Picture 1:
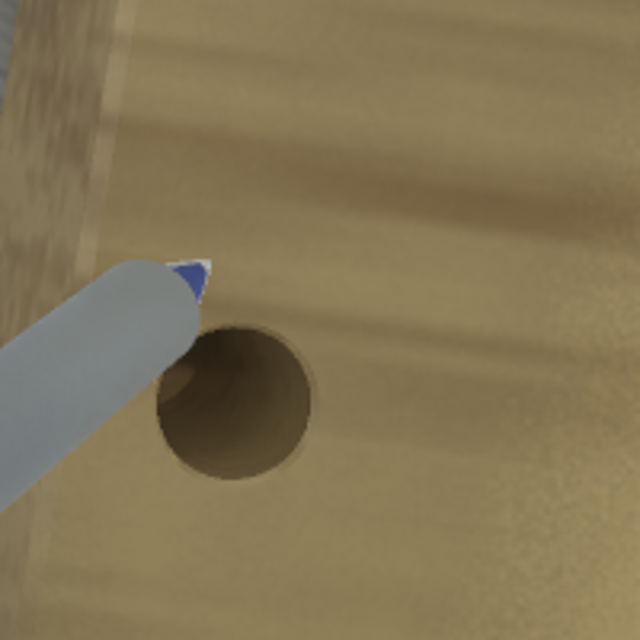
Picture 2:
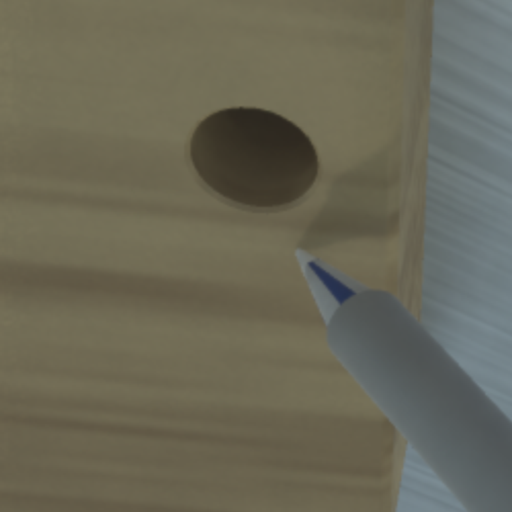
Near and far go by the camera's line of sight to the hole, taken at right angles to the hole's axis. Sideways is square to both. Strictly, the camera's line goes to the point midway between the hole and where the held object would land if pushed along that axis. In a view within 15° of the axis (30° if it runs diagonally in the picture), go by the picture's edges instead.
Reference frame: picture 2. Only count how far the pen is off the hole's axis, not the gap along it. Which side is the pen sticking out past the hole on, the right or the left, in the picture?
right
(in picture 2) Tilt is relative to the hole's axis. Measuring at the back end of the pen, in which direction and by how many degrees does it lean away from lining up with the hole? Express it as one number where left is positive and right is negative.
-29°
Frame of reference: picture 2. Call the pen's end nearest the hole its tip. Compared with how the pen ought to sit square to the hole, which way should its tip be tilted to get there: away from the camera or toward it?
Toward it
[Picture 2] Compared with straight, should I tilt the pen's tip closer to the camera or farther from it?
Closer to the camera.
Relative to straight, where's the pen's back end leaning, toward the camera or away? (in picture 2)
It's leaning toward the camera.
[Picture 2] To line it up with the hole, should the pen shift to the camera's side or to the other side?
the camera's side
